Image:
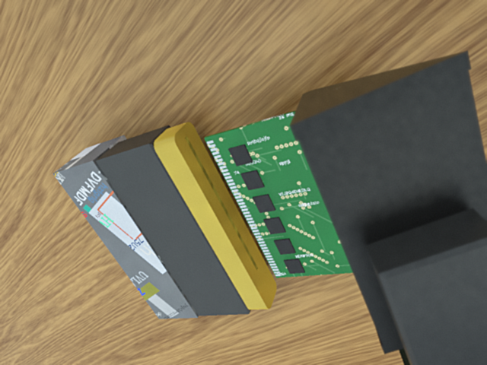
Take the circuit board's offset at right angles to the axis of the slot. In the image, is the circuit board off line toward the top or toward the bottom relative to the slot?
Toward the bottom
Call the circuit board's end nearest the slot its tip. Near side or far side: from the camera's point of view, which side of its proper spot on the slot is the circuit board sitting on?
Near side
